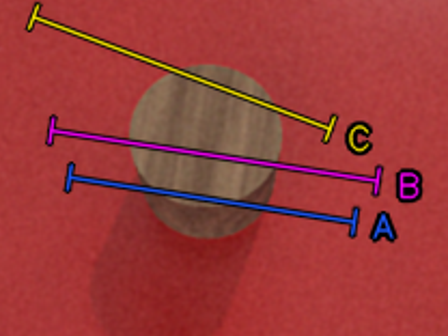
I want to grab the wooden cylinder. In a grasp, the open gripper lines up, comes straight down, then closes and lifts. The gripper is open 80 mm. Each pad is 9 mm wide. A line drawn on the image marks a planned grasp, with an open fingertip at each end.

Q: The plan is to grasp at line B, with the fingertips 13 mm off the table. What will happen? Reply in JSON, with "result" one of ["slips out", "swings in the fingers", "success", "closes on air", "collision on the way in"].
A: {"result": "success"}
